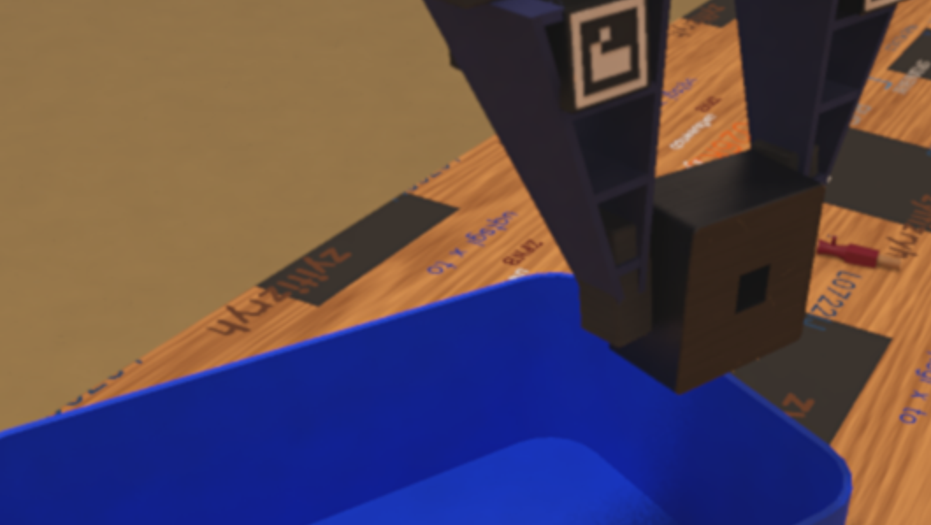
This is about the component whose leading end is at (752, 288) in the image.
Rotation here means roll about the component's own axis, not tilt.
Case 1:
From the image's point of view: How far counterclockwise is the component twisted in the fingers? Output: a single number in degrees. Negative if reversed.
-4
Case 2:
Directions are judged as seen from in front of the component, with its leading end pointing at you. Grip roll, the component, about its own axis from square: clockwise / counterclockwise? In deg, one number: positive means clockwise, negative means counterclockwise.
4
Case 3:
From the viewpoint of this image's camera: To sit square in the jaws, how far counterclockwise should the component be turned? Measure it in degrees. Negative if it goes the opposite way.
4
